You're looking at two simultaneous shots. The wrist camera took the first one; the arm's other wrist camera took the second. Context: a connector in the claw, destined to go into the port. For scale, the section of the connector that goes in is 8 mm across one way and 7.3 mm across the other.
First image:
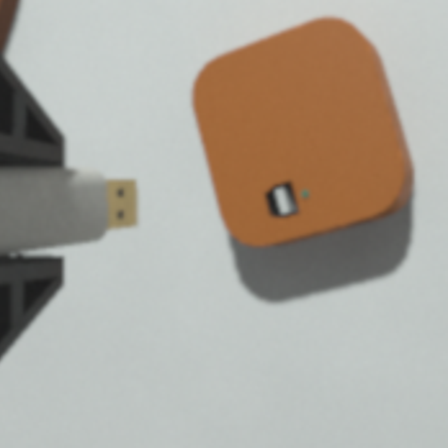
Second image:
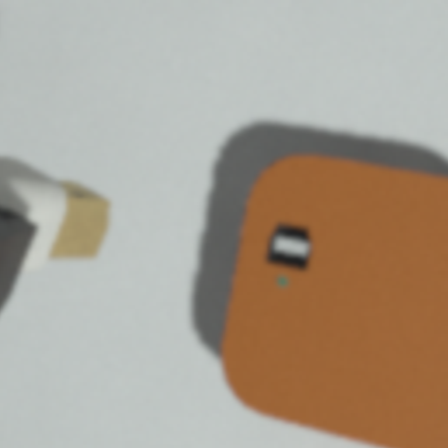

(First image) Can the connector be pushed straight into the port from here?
No. Swing the connector's back end 2° toward the top of the picture, pivoting on its tip. Twist it 16° anticlockwise, as seen from its back end. Shift the connector 1 mm toward the top of the picture and 3 mm toward the viewer. Then push it straight in.
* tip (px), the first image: (119, 202)
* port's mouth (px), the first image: (281, 200)
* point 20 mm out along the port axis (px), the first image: (252, 199)
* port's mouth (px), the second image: (289, 246)
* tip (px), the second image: (83, 218)
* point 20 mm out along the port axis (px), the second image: (248, 246)
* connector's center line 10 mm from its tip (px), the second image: (33, 215)
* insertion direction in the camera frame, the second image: [0.50, 0.00, 0.87]
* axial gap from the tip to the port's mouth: 72 mm
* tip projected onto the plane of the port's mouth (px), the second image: (290, 228)
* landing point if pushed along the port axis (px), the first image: (269, 206)
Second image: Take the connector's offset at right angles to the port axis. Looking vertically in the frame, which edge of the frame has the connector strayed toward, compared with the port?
The top edge
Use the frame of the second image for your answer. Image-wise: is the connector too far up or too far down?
Too far up
